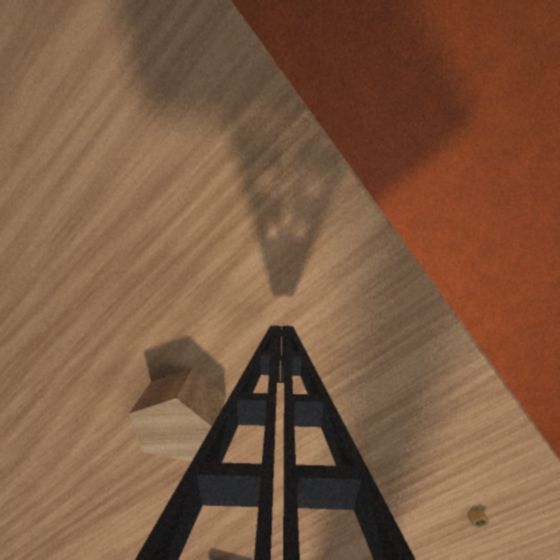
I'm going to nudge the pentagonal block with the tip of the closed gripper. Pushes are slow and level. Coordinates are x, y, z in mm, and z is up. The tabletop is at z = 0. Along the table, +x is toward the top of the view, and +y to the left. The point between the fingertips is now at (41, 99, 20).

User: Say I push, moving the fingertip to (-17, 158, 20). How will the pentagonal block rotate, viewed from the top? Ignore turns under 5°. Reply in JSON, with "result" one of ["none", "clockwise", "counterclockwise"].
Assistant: {"result": "none"}
